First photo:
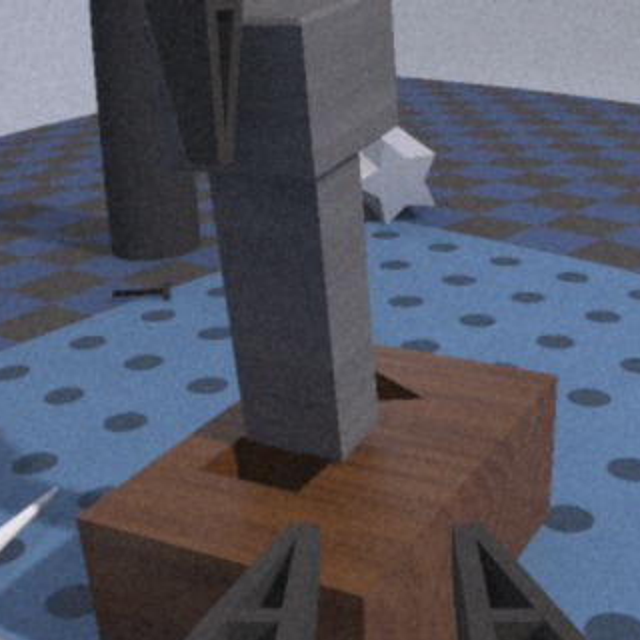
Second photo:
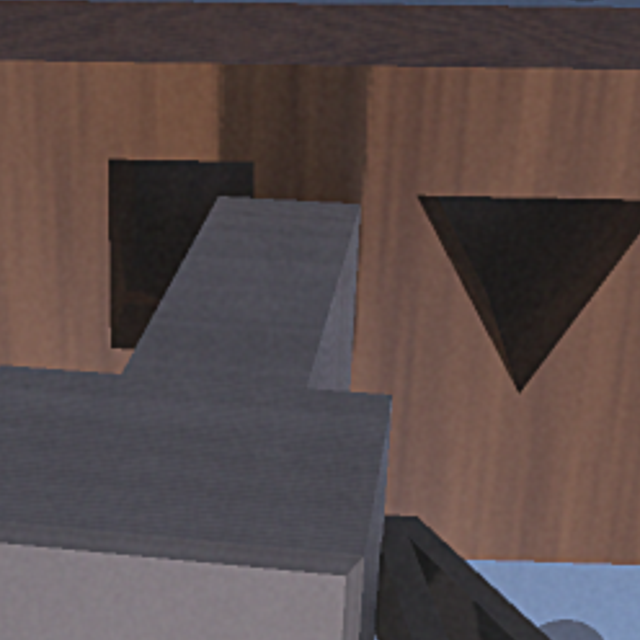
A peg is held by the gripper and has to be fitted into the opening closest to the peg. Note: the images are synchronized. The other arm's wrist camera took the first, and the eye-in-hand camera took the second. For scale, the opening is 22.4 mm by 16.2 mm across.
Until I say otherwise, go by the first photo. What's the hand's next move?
Swing the peg's back end 3 deg right and 7 deg to the far side, pivoting on its tip. Shift the peg 9 mm left and 9 mm to the near side. Then push it straight in.

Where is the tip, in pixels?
(313, 434)

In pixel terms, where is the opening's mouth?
(268, 462)

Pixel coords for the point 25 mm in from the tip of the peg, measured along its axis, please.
(300, 324)

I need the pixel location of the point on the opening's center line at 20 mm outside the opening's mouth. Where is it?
(261, 367)

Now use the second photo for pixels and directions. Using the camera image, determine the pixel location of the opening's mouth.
(180, 258)

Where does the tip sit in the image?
(287, 290)

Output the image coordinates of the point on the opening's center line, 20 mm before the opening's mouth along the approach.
(168, 319)

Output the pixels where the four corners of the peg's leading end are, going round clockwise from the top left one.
(229, 203), (350, 210), (342, 375), (227, 366)

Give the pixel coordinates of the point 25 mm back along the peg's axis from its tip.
(255, 377)

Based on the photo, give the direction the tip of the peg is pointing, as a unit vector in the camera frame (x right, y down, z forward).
[0.19, -0.46, 0.87]

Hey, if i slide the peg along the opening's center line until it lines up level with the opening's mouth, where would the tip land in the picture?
(287, 287)

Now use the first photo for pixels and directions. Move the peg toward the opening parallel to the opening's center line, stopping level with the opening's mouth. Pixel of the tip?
(313, 440)

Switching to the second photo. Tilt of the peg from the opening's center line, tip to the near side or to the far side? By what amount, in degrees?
2 deg to the near side

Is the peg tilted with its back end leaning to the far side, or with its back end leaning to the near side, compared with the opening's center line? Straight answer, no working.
far side

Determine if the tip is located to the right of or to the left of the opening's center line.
right

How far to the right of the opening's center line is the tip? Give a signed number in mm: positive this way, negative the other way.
12
